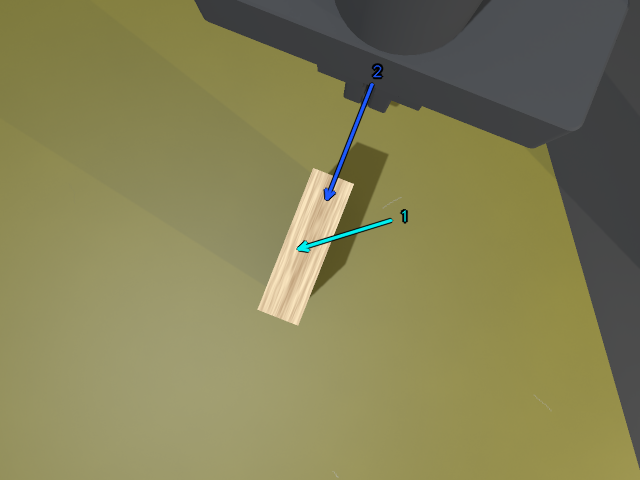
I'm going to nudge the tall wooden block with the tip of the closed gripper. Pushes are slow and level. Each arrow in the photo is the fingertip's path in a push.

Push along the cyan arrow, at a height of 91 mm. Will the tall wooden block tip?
Yes.
